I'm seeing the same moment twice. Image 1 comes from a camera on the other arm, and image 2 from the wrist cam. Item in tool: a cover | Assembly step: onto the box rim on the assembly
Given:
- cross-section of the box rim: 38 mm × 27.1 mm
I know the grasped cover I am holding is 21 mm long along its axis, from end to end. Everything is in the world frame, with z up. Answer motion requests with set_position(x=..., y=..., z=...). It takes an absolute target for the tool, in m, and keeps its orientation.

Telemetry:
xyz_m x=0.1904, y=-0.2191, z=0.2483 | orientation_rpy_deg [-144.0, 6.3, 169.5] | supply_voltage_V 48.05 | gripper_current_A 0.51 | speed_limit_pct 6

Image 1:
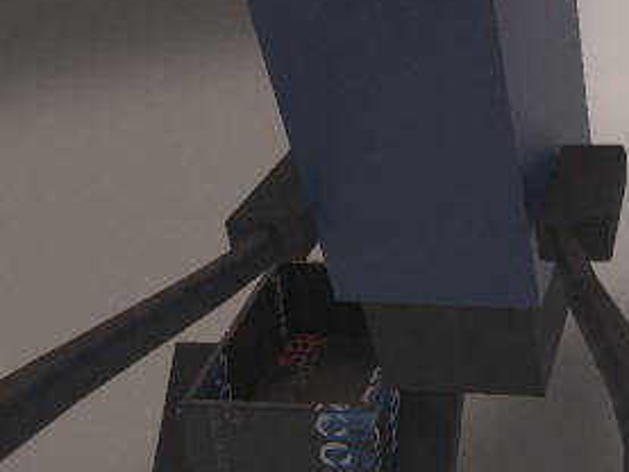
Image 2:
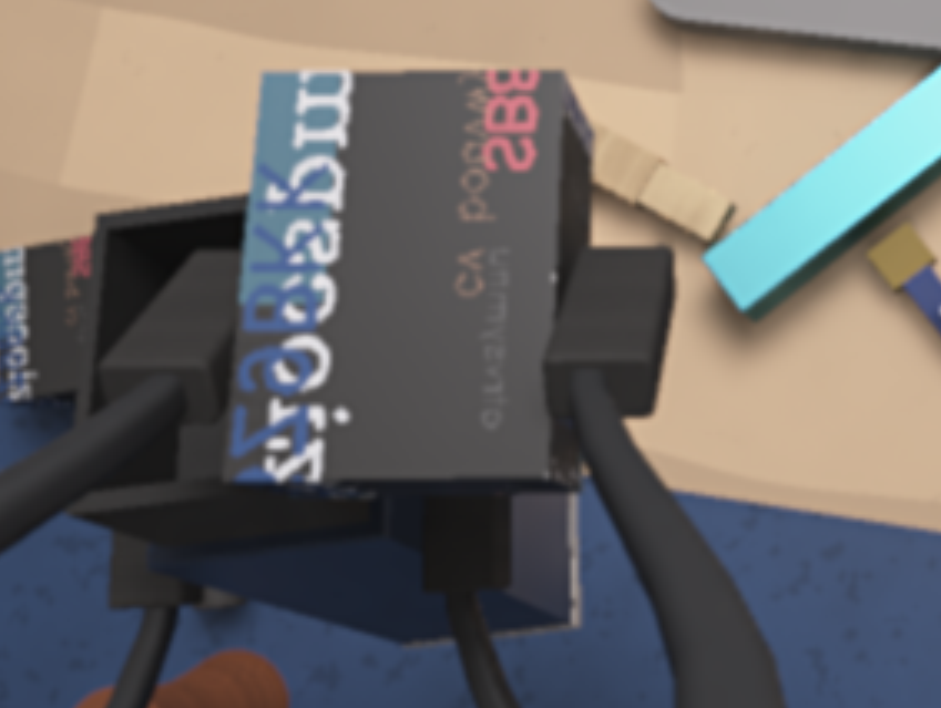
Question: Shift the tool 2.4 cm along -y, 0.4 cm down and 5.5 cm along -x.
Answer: set_position(x=0.1354, y=-0.2431, z=0.2443)
